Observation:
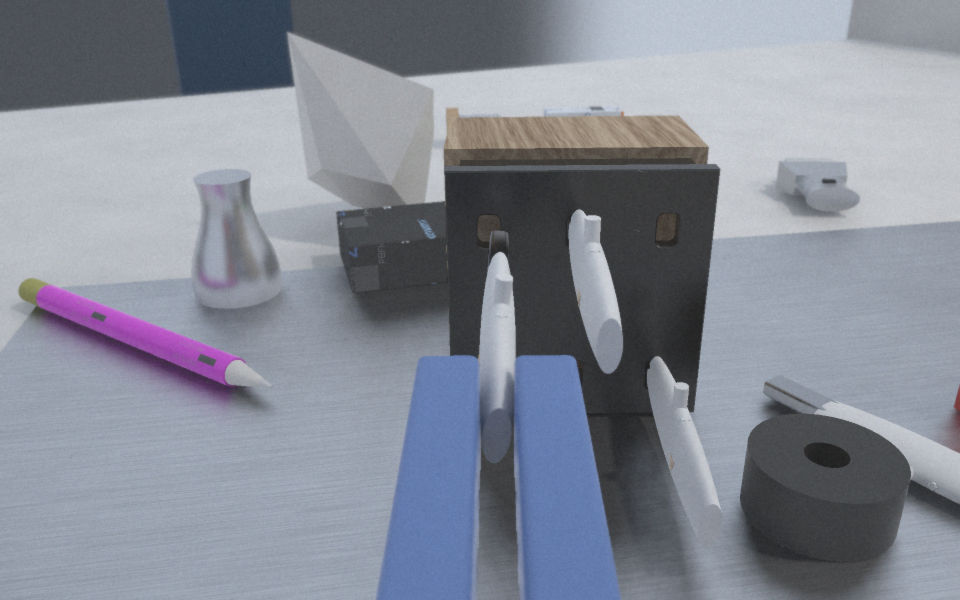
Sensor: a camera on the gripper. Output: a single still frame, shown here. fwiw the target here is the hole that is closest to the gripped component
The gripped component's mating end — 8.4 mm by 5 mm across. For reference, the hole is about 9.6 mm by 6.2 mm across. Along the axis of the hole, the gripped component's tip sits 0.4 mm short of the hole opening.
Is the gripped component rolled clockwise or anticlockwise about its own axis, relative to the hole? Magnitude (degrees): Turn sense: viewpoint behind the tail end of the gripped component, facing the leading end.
clockwise, 6 degrees
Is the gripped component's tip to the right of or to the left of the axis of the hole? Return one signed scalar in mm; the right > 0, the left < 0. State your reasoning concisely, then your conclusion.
Leading end at (498, 244), hole at (488, 232)
Gap along the axis ≈ 0.4 mm
Pushed straight in, it lands at (498, 243)
Its miss has a component of 9.4 px to the right
Scale that way ≈ 3.63 px/mm
Offset = 9.4 / 3.63 = 2.6 mm
=> 2.6
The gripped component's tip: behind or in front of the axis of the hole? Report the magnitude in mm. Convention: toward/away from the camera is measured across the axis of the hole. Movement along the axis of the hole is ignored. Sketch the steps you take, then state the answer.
Leading end at (498, 244), hole at (488, 232)
Gap along the axis ≈ 0.4 mm
Pushed straight in, it lands at (498, 243)
Its miss has a component of 11.7 px away from the viewer
Scale that way ≈ 3.41 px/mm
Offset = 11.7 / 3.41 = 3.4 mm
=> behind, 3.4 mm
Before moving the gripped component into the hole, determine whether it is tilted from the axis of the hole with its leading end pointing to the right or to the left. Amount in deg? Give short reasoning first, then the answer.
Leading end at (498, 244)
50 mm back along its center line: (497, 335)
If it were straight, that would be at (499, 324)
The difference has a component of 1.7 px to the left
At about 4.52 px/mm, that's 1.7 / 4.52 = 0.4 mm
Its tail end leans asin(0.4 / 50) = 0° that way
=> 0 degrees
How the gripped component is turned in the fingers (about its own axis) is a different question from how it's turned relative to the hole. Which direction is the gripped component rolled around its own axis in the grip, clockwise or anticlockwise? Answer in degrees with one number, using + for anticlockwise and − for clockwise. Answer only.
-6
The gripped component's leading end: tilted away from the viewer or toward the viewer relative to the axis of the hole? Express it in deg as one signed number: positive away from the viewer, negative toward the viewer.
-3
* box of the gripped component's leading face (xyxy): [488, 230, 507, 257]
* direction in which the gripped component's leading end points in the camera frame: [0.02, -0.46, 0.89]
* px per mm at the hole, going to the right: 3.6
